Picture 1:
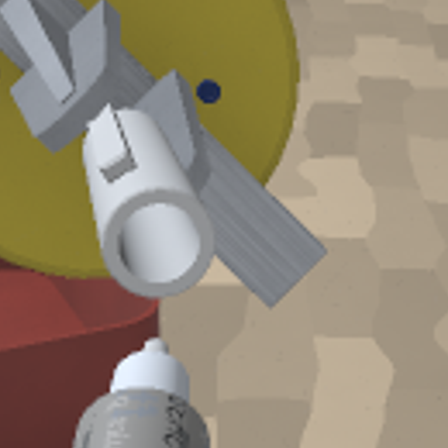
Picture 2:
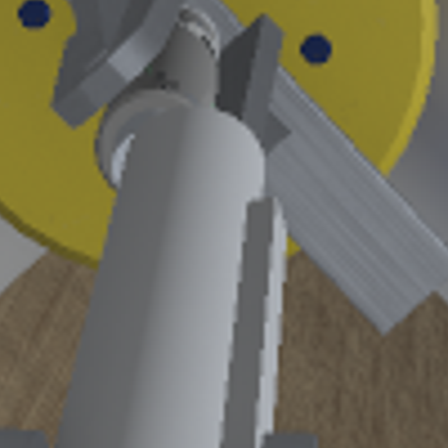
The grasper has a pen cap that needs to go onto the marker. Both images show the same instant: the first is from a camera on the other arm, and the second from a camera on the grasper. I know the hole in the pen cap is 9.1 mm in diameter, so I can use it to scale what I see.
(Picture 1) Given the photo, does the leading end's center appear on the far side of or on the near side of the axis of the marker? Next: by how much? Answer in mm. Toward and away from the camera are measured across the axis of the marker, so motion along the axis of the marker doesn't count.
6.3 mm to the near side
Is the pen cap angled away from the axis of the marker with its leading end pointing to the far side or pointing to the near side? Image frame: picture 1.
near side
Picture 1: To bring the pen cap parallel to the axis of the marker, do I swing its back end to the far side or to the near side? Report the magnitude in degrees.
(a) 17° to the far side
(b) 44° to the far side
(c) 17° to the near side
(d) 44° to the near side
c
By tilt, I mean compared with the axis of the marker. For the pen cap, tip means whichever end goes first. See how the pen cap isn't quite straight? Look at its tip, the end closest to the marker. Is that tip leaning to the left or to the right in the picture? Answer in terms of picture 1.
Right
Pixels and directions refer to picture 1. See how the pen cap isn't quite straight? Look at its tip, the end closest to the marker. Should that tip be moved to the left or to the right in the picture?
Left
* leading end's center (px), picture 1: (159, 243)
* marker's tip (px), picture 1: (156, 348)
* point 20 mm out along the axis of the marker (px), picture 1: (170, 250)
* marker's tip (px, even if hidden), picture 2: (147, 181)
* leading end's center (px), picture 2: (195, 164)
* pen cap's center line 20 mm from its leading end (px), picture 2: (173, 292)
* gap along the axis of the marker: 10.9 mm
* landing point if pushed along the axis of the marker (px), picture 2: (197, 139)
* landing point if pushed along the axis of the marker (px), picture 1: (150, 297)
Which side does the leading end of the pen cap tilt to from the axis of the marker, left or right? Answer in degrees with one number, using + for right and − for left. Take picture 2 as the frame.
4
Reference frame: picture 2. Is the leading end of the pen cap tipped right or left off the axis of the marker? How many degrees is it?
4° right
